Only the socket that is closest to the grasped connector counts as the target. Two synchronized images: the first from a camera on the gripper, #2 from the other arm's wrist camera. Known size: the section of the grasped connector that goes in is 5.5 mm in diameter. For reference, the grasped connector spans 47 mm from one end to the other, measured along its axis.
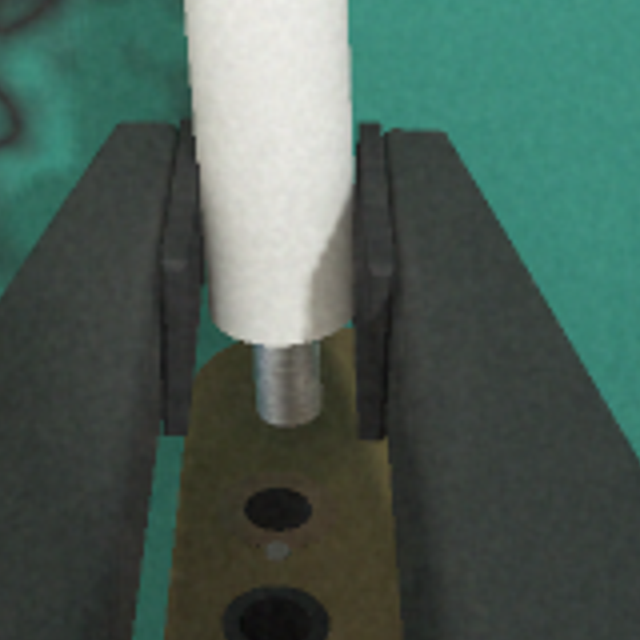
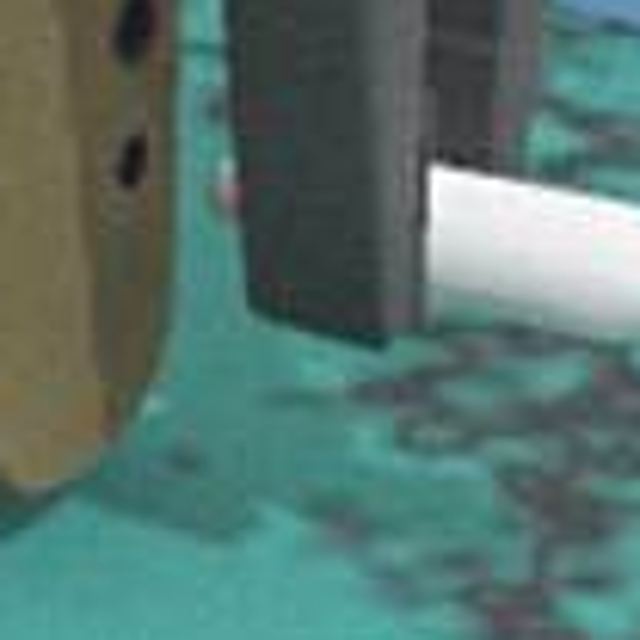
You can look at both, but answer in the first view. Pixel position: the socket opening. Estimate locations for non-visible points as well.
[278, 509]
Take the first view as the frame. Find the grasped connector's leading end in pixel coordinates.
[289, 414]
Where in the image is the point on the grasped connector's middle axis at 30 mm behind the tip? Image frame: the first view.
[271, 93]
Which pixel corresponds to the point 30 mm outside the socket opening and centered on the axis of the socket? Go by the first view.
[286, 205]
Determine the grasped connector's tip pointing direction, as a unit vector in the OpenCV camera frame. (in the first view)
[0.04, 0.90, 0.43]
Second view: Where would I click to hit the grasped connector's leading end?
[217, 190]
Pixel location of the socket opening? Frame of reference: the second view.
[133, 162]
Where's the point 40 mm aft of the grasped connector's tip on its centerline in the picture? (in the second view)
[622, 274]
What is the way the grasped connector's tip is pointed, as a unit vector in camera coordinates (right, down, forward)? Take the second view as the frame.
[-0.87, -0.14, 0.47]
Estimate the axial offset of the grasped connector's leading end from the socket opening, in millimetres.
9.8 mm
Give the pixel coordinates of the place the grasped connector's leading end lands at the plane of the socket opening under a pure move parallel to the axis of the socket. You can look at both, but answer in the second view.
[129, 168]
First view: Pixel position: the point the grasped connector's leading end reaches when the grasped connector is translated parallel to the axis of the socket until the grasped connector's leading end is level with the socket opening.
[286, 507]
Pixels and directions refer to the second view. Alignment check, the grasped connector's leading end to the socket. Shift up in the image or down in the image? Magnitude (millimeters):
Up, 0.6 mm
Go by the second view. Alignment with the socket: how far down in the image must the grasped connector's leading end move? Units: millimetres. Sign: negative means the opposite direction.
-0.6
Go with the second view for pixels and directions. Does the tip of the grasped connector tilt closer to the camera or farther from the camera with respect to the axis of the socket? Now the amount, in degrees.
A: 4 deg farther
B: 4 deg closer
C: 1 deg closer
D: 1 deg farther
B
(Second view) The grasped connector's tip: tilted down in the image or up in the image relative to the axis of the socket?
Down
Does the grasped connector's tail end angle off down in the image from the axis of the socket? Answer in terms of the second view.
No
